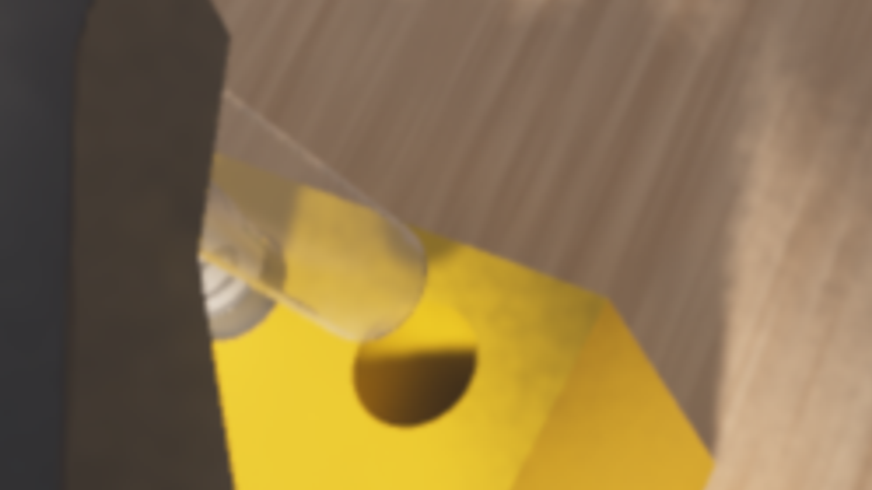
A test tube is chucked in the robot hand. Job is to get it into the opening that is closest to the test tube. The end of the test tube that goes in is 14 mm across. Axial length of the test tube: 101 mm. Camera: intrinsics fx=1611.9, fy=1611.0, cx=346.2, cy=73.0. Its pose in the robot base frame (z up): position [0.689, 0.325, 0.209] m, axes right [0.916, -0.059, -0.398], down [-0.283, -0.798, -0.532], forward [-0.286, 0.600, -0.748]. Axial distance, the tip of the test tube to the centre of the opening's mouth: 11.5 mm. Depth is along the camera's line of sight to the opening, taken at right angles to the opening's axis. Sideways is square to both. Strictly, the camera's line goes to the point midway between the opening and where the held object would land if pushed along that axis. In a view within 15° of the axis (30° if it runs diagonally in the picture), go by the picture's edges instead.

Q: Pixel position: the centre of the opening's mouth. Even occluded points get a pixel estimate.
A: (414, 363)
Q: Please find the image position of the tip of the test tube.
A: (371, 280)
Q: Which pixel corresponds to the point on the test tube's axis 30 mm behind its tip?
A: (237, 192)
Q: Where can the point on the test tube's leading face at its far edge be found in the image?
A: (337, 244)
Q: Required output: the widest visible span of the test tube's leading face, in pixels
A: 115 px
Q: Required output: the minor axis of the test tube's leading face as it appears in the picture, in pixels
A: 99 px
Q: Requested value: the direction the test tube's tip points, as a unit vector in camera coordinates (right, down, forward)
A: [0.43, 0.38, 0.82]
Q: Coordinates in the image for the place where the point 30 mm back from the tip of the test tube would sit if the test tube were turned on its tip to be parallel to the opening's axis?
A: (250, 143)
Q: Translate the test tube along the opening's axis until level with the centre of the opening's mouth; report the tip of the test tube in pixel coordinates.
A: (409, 323)
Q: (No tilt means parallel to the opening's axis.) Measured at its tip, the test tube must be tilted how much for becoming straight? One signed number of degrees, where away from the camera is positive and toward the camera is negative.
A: -6°
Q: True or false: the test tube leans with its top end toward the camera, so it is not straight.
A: True
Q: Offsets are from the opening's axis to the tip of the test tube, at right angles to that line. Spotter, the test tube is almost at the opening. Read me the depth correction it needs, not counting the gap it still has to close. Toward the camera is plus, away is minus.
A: +4 mm
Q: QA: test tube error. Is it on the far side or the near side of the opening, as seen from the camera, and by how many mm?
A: Far side, 4 mm
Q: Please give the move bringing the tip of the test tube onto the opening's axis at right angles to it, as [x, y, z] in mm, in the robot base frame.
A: [0.1, -5.1, 0.0]
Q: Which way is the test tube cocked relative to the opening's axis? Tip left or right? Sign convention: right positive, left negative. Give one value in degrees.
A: 8
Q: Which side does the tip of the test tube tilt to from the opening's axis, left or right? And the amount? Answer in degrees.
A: right, 8°
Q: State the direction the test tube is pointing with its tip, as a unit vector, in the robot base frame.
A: [0.05, 0.16, -0.99]
